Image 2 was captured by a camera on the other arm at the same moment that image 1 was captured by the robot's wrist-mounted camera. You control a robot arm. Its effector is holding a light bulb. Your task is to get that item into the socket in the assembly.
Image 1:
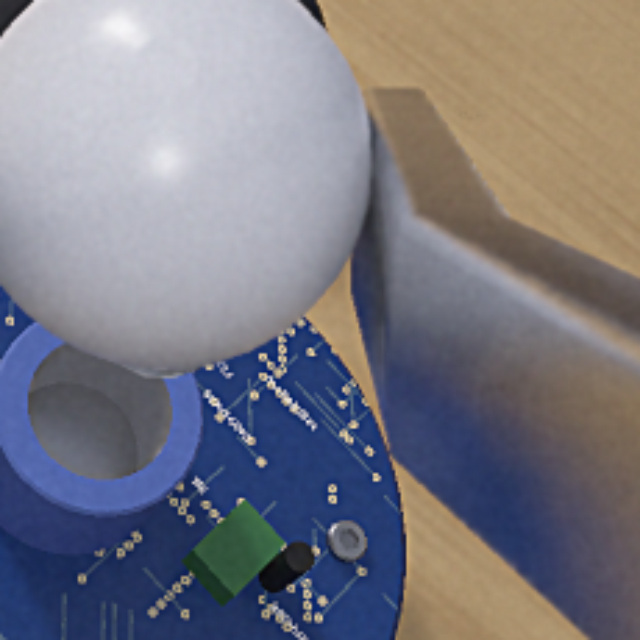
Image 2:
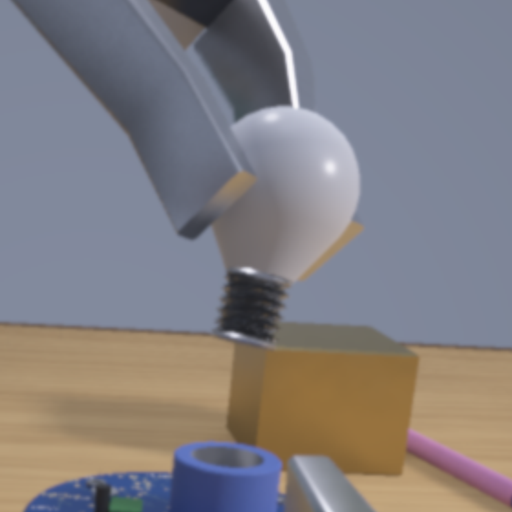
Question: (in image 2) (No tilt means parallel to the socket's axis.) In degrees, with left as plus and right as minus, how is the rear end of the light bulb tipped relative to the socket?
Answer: -8°
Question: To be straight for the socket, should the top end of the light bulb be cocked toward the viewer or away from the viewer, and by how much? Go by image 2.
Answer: Toward the viewer, 14°
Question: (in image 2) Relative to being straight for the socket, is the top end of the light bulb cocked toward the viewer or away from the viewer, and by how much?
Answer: Away from the viewer, 14°
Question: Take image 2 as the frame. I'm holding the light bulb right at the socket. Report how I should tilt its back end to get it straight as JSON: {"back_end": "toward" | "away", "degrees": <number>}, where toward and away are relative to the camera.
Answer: {"back_end": "toward", "degrees": 14}
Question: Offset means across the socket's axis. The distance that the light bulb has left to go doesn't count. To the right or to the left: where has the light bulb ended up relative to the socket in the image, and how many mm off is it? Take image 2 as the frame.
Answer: To the right, 0.7 mm
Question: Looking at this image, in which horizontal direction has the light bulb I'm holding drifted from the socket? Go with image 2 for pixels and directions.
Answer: To the right.
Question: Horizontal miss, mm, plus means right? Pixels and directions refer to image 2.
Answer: 0.7 mm
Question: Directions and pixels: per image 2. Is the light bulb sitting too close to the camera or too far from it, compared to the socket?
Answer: Too close
